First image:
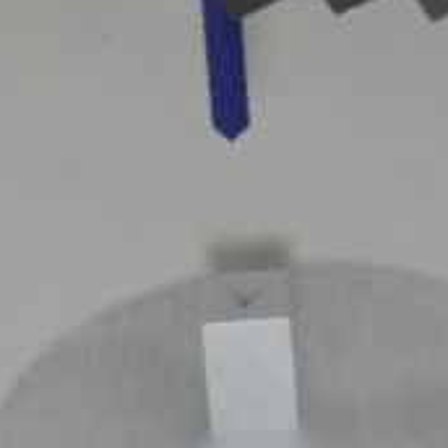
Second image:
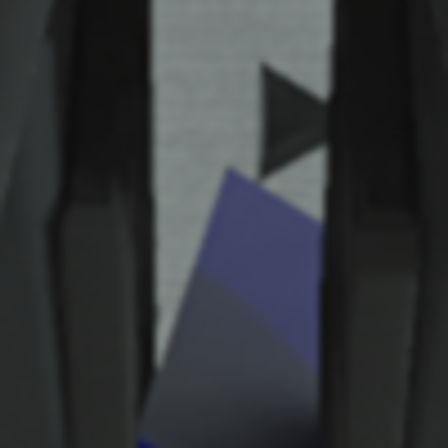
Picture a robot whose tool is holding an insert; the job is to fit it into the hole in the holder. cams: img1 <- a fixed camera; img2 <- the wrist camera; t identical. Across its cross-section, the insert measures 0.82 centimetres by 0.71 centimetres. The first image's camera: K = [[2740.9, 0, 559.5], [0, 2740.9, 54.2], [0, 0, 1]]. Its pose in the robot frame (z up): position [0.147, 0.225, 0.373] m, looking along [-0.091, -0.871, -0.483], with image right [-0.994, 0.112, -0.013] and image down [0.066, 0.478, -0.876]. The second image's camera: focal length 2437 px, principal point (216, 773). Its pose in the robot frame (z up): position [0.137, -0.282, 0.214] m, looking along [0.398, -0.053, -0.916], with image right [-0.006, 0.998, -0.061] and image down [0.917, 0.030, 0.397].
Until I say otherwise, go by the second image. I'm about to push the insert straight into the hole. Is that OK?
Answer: Yes. It's lined up and straight, so push it straight in.
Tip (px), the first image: (231, 133)
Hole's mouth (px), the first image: (245, 296)
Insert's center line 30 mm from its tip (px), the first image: (221, 9)
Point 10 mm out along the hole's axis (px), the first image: (242, 258)
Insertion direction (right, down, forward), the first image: [0.01, 0.88, 0.48]
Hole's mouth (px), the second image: (293, 122)
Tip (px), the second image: (268, 237)
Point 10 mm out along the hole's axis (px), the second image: (288, 145)
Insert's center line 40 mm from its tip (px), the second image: (228, 424)
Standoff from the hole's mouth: 42.0 mm
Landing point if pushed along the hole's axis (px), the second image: (292, 124)
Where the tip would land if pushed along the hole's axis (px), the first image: (244, 296)
